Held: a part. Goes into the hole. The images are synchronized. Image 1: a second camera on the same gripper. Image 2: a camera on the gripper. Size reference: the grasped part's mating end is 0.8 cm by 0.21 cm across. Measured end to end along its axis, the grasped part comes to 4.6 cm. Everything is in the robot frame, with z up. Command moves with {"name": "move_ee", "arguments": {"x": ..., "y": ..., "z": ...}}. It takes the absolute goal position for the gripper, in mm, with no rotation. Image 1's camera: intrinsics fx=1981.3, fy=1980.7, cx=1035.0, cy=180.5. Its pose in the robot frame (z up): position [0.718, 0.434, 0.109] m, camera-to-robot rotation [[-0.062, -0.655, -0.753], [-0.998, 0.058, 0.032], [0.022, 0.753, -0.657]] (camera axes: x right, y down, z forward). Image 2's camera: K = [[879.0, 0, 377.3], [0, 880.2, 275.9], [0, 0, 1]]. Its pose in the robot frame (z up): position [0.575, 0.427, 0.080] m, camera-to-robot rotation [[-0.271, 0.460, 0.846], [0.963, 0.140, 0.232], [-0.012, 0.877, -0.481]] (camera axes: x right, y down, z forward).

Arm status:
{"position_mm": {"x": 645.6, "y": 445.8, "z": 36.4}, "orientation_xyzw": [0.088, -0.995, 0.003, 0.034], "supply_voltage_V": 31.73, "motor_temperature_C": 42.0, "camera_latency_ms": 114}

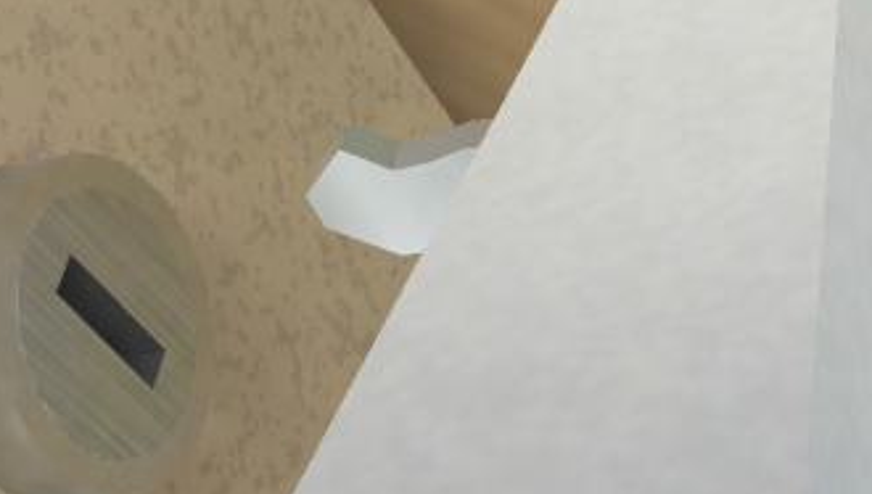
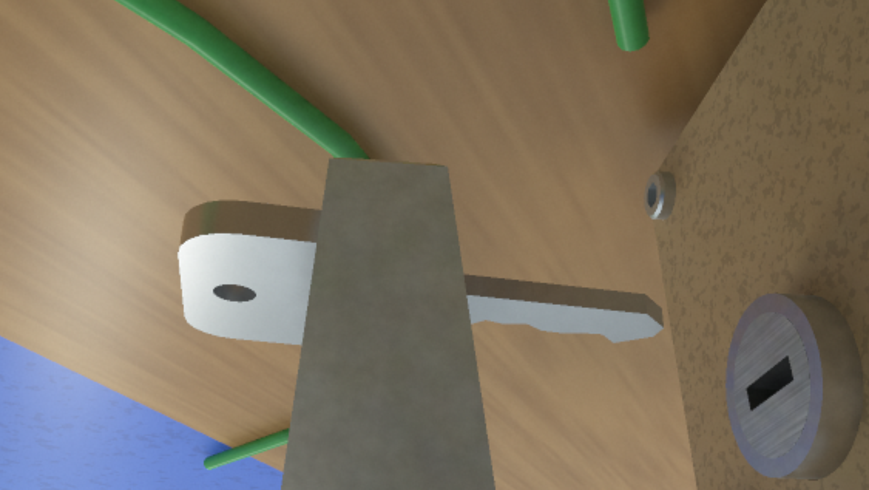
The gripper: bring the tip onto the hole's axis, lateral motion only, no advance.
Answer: {"name": "move_ee", "arguments": {"x": 645.5, "y": 445.8, "z": 42.4}}
